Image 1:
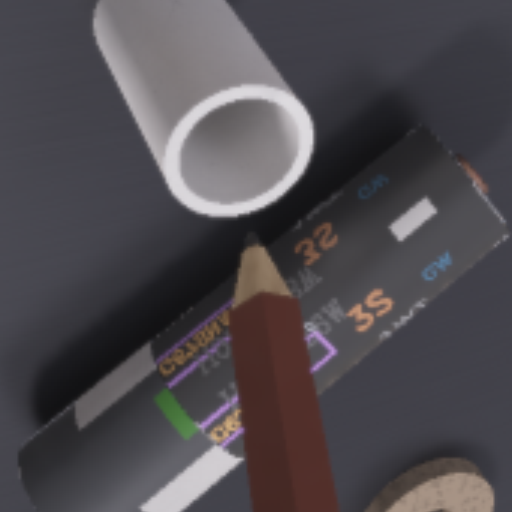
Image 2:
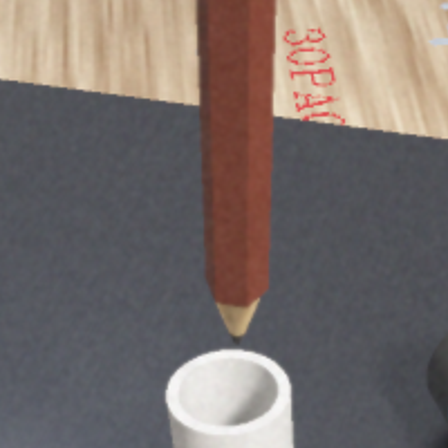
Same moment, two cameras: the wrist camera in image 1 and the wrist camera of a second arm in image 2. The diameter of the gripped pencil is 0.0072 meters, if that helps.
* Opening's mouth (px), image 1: (241, 152)
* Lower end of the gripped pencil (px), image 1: (251, 234)
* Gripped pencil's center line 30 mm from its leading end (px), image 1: (293, 499)
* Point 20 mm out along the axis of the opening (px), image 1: (307, 261)
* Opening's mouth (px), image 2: (228, 391)
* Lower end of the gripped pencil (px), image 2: (237, 342)
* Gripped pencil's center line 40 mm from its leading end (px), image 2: (236, 89)
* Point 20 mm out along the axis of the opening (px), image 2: (216, 264)
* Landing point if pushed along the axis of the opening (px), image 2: (242, 407)
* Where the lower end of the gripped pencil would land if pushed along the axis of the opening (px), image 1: (219, 177)
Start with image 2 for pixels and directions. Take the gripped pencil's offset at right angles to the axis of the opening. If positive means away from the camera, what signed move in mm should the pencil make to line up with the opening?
+3.1 mm
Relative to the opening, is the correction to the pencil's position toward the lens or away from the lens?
Away from the lens
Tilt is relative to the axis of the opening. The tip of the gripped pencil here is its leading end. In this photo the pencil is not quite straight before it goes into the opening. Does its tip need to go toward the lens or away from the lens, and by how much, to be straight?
Toward the lens, 13°
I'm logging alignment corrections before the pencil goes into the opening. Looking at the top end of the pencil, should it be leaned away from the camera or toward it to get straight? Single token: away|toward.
away
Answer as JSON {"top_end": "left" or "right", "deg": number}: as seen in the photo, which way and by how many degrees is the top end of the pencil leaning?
{"top_end": "right", "deg": 3}
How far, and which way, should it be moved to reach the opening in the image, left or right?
1.6 mm left
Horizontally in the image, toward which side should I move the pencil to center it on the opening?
The left.
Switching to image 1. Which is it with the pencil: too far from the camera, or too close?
Too far from the camera, 1.5 mm.
